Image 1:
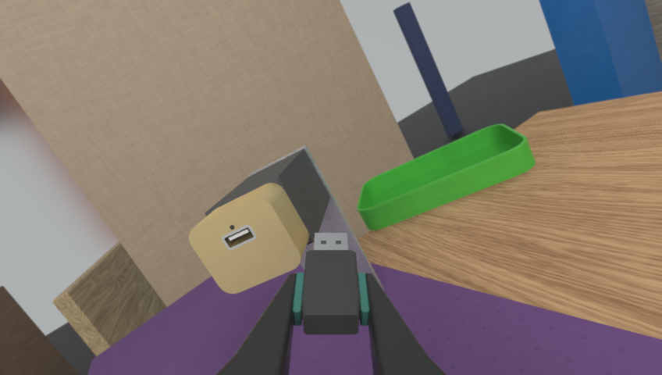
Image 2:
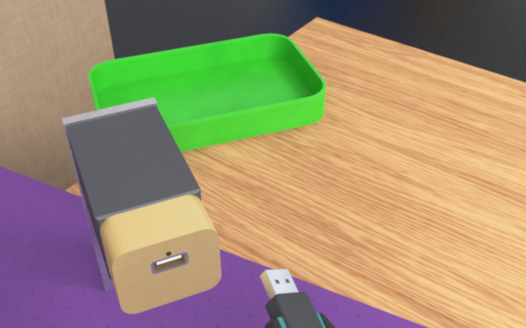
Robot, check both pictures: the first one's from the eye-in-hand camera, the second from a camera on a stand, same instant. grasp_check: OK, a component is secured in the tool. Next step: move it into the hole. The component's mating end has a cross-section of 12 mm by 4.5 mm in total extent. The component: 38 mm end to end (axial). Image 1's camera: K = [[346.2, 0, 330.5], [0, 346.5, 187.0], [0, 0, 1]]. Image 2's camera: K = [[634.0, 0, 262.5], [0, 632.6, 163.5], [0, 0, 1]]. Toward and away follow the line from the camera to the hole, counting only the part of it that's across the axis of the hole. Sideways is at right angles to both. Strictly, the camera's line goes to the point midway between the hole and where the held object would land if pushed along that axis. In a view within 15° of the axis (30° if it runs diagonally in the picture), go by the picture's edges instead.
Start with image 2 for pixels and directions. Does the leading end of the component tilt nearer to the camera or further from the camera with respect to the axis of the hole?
Nearer
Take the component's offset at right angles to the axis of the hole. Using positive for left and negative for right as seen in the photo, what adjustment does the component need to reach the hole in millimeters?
+34.1 mm
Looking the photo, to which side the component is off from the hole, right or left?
Right
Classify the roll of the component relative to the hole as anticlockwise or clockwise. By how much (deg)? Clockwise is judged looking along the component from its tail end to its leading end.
Clockwise, 29°
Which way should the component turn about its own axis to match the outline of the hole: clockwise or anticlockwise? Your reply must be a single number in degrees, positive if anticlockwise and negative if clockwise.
29
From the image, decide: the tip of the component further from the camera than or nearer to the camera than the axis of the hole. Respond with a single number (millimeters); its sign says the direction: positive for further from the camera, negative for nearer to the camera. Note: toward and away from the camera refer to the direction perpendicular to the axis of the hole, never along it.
21.6
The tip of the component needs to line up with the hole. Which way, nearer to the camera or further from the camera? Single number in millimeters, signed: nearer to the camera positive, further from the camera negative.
21.6
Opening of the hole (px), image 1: [238, 237]
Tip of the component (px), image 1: [330, 237]
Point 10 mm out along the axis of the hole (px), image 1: [229, 248]
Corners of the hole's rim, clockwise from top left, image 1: [223, 238], [248, 226], [254, 236], [230, 248]
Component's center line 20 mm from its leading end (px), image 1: [330, 276]
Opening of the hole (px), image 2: [169, 262]
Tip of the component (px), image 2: [273, 272]
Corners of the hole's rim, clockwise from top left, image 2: [153, 263], [185, 253], [186, 262], [154, 272]
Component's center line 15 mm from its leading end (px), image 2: [288, 305]
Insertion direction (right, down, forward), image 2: [-0.39, -0.58, 0.71]
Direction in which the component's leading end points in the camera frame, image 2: [-0.37, -0.76, 0.54]
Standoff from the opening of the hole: 10.3 mm
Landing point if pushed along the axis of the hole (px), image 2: [263, 254]
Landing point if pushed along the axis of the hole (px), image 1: [333, 225]
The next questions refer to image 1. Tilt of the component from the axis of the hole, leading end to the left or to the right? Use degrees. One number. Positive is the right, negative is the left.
-11
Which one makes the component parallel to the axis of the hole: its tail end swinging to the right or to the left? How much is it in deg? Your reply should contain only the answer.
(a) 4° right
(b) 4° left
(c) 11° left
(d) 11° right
c
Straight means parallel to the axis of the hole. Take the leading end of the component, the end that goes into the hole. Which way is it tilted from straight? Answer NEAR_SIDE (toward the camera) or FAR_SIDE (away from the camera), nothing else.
NEAR_SIDE
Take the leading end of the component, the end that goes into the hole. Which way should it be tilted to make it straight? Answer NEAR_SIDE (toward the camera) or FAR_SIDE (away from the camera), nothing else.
FAR_SIDE
